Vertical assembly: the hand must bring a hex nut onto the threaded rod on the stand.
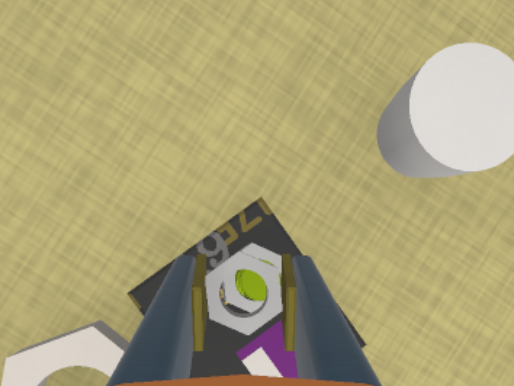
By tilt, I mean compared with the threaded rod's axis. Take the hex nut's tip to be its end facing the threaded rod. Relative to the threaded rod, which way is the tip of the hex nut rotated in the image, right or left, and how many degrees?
Right, 6 degrees

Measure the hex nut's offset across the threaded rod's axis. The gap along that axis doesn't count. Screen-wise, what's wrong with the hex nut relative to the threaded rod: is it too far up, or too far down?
It's too far down on the screen.

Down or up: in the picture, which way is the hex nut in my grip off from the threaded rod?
down

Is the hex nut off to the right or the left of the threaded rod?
It's off to the left.

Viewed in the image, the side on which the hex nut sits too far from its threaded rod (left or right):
Left
